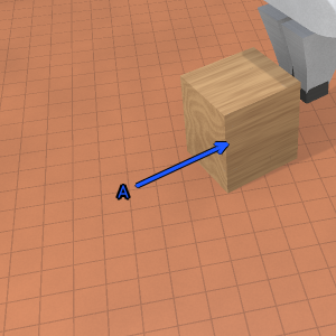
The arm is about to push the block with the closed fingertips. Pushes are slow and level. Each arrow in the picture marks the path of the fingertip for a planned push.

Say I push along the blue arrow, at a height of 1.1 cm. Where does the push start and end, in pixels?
From [137, 185] to [226, 144]

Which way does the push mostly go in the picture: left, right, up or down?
right

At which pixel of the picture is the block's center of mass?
[241, 118]

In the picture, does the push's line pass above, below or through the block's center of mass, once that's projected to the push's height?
Through it

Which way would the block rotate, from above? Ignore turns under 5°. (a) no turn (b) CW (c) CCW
a
